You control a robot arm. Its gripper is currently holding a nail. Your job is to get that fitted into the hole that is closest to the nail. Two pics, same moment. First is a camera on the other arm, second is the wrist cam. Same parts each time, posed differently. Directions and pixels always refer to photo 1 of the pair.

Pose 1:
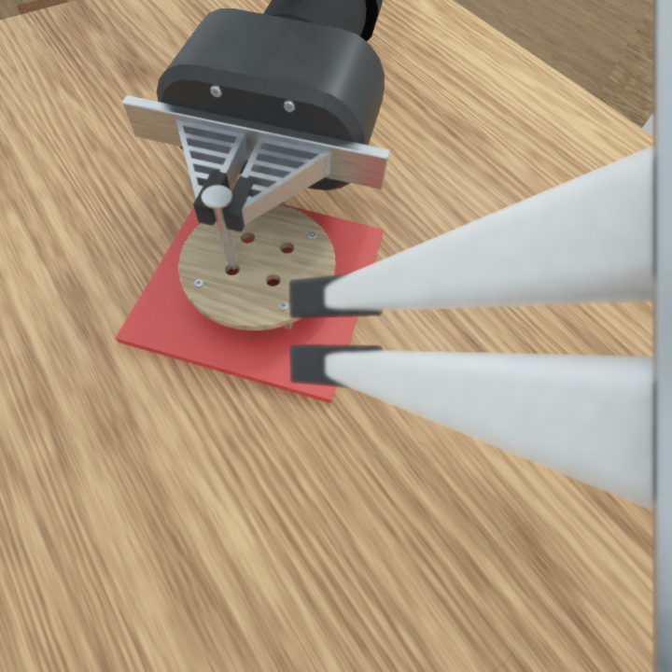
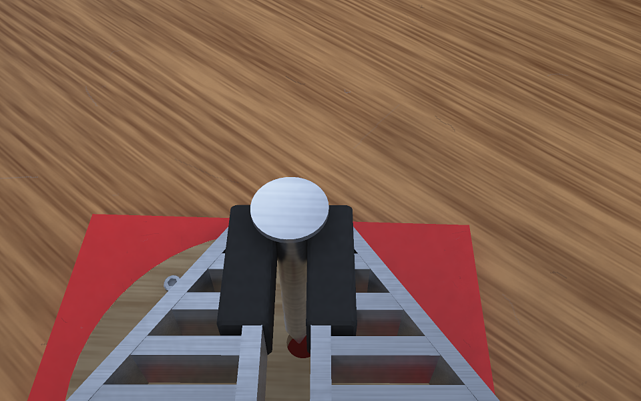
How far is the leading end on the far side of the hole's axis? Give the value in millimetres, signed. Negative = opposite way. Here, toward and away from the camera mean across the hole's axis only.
0

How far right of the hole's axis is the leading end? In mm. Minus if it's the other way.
1

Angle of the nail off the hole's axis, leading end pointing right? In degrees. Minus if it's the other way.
0.0

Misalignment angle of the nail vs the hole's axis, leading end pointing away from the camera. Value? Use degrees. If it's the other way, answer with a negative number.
0.1
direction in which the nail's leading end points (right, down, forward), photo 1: [-0.05, 0.48, 0.87]

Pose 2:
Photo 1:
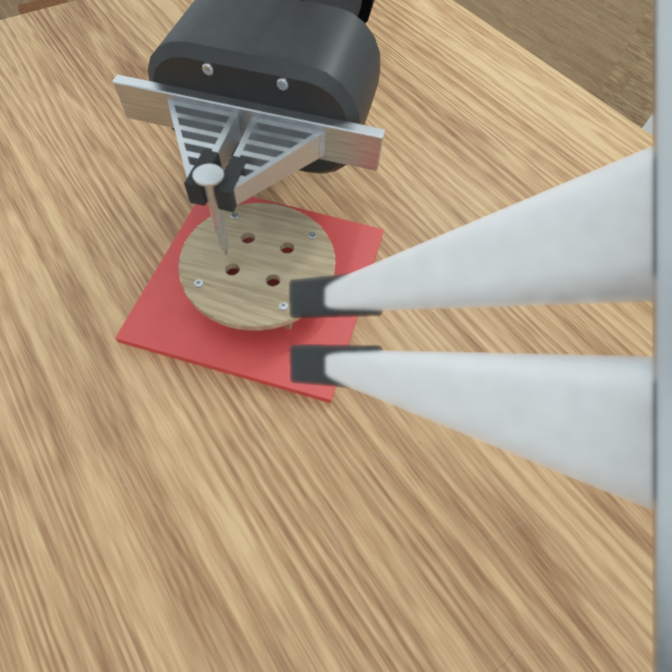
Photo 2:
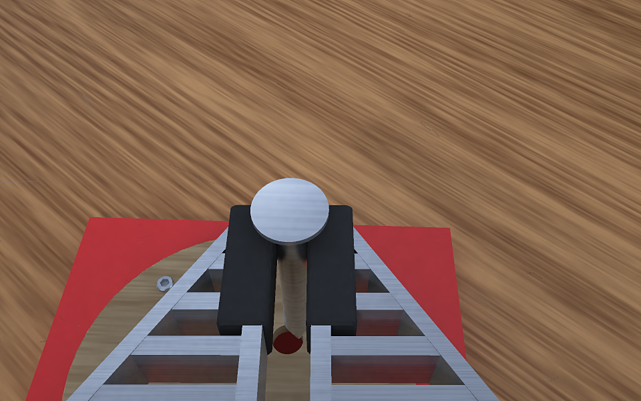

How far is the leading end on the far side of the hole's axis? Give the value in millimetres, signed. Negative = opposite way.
4

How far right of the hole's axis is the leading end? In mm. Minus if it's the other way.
-1

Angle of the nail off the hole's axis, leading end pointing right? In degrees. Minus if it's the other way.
-0.7

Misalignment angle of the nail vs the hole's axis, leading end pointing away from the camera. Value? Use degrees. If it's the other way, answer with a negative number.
-1.3
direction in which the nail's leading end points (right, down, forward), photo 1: [-0.05, 0.51, 0.86]

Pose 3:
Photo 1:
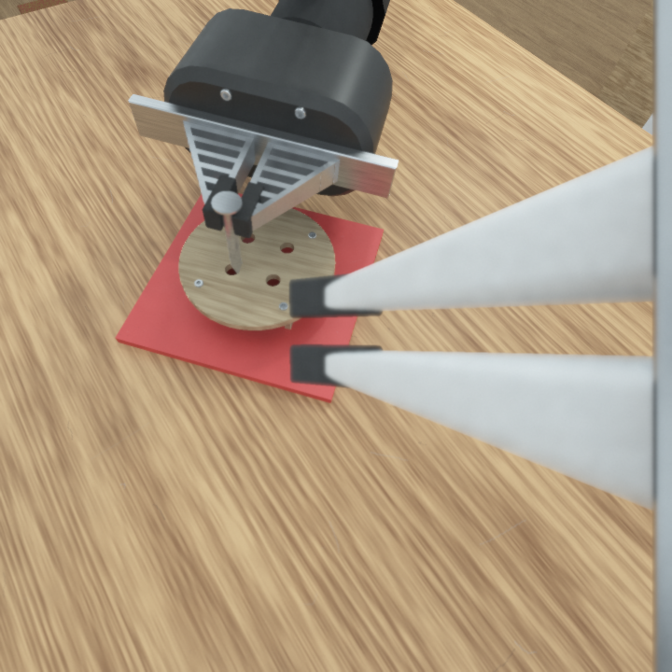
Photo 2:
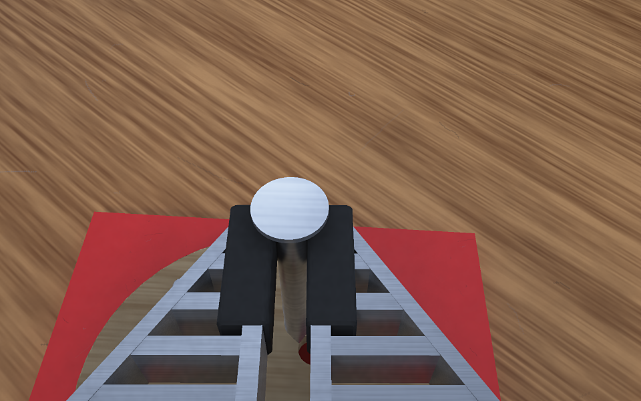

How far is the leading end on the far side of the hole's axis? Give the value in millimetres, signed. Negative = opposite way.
-3

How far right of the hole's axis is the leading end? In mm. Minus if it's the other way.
2

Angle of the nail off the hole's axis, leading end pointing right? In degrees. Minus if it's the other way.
-2.2

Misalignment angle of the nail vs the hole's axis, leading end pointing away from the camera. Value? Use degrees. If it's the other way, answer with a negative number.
1.5
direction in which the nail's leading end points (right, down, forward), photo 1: [-0.09, 0.47, 0.88]
